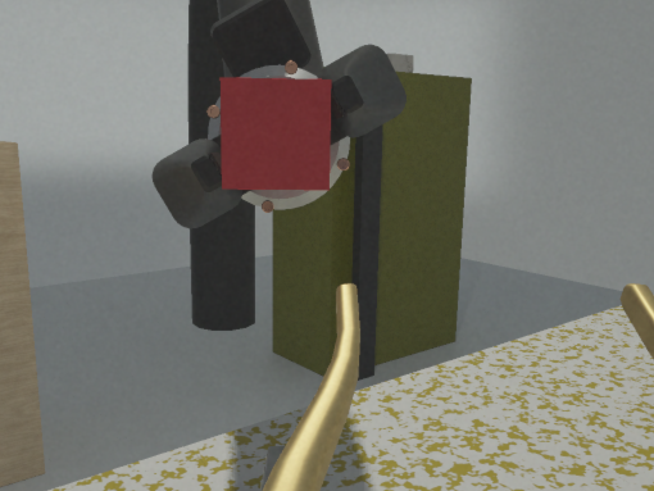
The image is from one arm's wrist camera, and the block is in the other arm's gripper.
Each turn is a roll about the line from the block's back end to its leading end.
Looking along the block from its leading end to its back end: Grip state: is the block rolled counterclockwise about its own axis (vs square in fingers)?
no

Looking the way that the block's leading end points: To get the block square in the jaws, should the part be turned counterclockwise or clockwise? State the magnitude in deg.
clockwise, 30°
